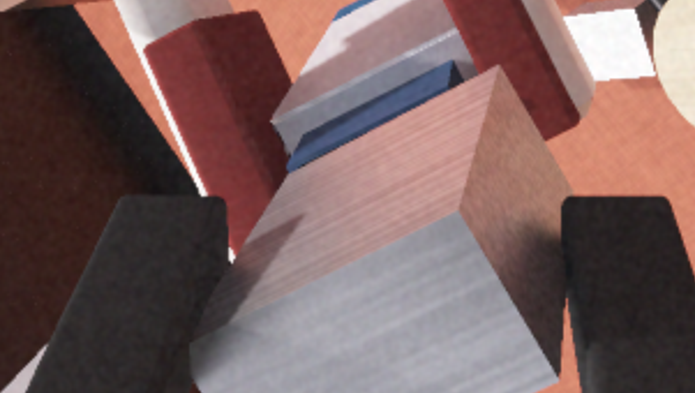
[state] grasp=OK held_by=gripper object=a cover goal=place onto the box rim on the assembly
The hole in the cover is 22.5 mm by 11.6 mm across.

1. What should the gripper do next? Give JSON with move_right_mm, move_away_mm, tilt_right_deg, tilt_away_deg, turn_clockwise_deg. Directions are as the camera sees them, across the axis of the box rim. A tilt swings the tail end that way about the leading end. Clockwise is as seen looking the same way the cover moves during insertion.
{"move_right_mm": -4.8, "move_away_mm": 4.0, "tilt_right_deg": 4, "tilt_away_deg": -4, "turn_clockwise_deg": 2}
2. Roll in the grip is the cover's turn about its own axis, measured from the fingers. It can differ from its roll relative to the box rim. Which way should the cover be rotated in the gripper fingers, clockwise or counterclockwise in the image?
Clockwise
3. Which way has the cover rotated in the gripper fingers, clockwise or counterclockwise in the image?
Counterclockwise
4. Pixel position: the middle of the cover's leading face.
[429, 180]
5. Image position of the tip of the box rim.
[387, 166]
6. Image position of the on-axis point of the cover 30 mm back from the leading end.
[370, 344]
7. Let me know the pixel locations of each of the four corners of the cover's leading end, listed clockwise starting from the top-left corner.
[289, 172], [499, 63], [573, 189], [361, 292]
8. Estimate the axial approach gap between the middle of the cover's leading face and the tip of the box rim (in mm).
11.4 mm
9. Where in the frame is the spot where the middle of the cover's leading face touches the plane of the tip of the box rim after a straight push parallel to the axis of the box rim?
[436, 143]
